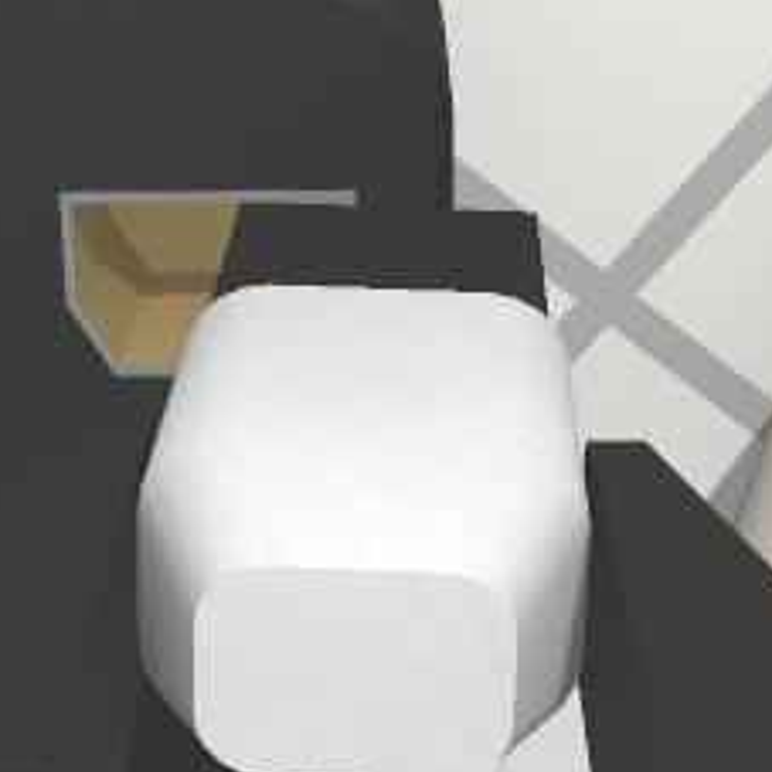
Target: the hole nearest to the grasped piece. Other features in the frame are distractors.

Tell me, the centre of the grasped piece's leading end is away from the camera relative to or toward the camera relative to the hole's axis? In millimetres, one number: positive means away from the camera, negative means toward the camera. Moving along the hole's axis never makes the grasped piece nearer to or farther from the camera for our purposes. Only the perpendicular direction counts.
-4.7
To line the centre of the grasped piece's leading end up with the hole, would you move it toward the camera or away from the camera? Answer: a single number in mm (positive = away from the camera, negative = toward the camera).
+4.7
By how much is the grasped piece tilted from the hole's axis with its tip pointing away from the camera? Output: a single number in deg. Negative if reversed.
-0.6
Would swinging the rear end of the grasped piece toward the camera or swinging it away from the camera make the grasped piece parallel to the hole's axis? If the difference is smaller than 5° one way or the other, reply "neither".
neither
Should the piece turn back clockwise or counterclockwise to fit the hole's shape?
counterclockwise
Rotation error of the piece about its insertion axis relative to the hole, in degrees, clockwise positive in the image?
+2.2
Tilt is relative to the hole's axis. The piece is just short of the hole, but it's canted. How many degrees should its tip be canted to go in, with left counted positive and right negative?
+1.7°
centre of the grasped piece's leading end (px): [386, 292]
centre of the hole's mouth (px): [211, 284]
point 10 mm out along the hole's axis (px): [195, 356]
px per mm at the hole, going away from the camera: 15.5
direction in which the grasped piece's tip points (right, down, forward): [0.04, -0.29, 0.96]
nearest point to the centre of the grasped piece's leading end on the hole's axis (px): [196, 350]
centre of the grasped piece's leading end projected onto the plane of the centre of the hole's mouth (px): [386, 230]
